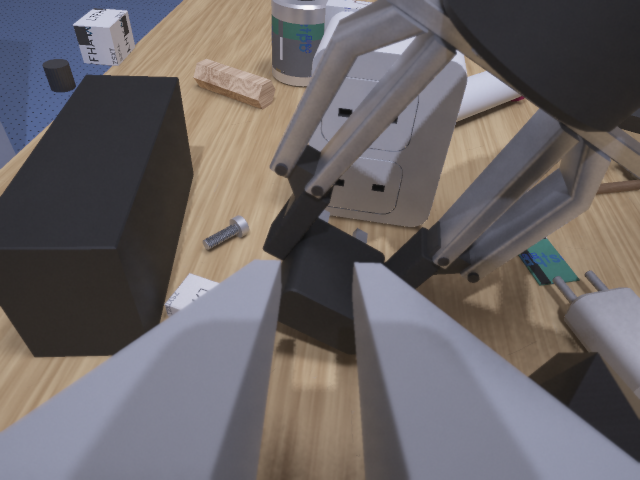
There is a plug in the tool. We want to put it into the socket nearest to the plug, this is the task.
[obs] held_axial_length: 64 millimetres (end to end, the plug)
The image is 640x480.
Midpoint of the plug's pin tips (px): [341, 222]
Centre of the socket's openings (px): [358, 185]
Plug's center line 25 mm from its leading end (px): [335, 257]
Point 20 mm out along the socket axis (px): [354, 208]
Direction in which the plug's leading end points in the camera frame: [0.15, -0.66, 0.73]
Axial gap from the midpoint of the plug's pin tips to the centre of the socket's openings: 32.2 mm
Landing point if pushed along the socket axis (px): [349, 184]
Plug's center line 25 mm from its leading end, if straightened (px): [335, 257]
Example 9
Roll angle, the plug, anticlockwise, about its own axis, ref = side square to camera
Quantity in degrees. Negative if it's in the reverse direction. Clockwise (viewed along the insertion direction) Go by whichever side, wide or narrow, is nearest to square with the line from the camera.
-23.8
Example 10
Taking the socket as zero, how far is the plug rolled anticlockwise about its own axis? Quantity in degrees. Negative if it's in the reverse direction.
-26.5
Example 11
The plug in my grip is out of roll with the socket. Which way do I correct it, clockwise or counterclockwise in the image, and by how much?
Counterclockwise, by 26.5°.
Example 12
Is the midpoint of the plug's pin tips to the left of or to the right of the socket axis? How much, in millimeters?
4.9 mm left
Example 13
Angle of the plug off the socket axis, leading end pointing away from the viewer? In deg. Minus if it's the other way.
0.9
